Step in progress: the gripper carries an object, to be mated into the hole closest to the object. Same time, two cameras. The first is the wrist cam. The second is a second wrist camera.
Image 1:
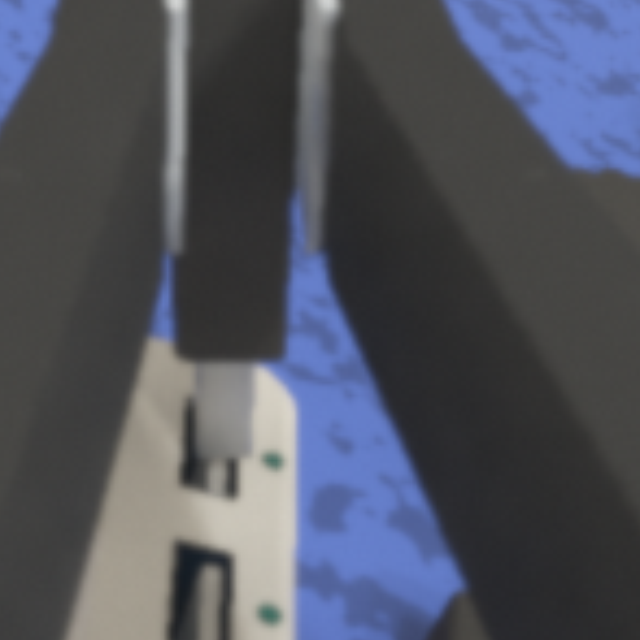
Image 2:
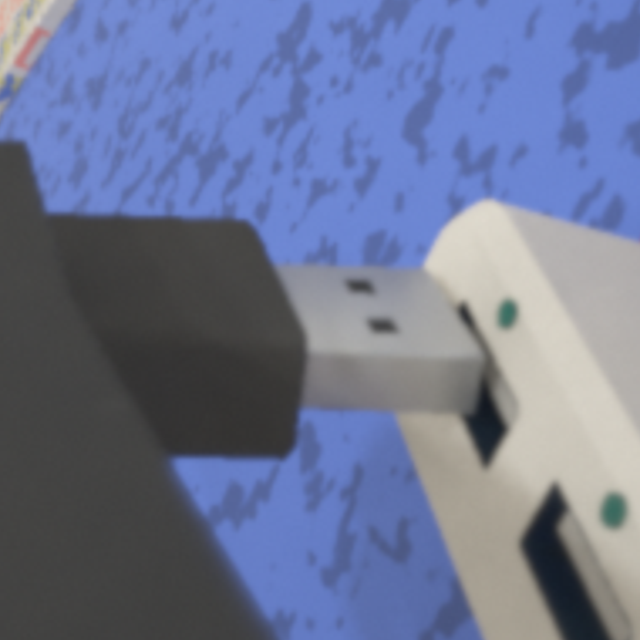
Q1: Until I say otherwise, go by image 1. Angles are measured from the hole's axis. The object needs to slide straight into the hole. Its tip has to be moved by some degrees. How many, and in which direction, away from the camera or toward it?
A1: 4.6 degrees, toward the camera.

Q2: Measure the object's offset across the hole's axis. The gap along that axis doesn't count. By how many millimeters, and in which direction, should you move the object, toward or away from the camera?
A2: 3.8 mm toward the camera

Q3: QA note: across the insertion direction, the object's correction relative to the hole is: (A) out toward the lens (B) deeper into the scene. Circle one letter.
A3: A

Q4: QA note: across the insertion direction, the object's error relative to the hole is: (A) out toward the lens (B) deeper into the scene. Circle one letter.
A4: B

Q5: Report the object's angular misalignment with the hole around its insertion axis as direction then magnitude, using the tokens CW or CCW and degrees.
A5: CCW 4.9

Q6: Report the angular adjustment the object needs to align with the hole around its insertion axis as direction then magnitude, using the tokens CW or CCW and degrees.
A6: CW 4.9

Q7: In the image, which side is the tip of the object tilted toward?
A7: Right

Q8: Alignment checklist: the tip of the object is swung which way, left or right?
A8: right

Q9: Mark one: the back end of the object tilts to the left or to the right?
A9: left
